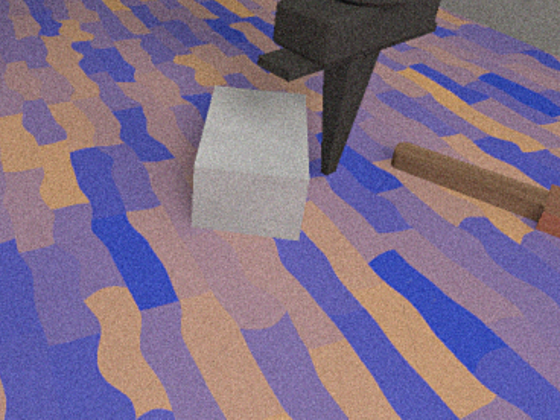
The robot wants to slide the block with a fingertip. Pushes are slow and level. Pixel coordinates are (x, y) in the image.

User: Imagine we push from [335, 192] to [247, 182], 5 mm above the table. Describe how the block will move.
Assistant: It slides, and turns clockwise by about 20° (seen from above).
